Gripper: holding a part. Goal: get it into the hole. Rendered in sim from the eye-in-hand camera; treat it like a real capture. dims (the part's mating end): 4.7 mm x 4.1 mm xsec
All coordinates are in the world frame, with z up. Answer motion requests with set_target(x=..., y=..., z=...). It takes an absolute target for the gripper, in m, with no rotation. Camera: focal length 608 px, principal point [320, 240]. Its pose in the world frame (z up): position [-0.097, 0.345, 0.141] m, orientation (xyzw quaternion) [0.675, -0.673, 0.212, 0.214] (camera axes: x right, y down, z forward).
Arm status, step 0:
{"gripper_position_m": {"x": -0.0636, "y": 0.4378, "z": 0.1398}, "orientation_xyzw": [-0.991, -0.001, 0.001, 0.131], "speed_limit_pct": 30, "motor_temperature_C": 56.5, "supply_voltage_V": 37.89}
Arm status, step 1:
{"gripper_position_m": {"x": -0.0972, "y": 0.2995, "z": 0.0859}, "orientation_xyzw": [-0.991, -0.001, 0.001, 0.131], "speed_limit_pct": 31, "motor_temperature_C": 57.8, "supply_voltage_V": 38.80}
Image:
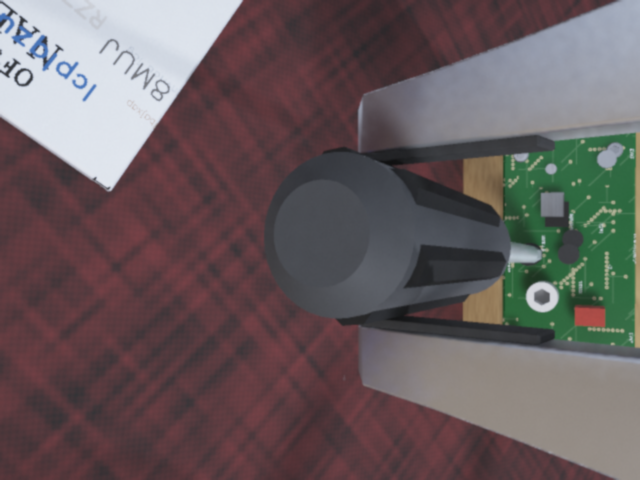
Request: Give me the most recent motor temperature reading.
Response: 57.8 C
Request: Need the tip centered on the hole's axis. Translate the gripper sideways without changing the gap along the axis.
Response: set_target(x=-0.1098, y=0.2987, z=0.0873)
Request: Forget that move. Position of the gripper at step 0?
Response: {"x": -0.0636, "y": 0.4378, "z": 0.1398}
